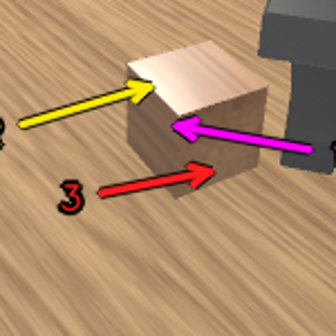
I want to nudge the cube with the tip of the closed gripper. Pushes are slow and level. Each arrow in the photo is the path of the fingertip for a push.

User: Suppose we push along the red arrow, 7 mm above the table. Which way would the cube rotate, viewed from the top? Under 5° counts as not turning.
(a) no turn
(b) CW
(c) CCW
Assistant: c

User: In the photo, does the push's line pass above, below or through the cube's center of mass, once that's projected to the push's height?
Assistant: Below it

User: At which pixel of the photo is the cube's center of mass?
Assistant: (193, 116)

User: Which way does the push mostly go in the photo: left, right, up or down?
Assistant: right

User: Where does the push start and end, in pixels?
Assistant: From (101, 193) to (209, 171)
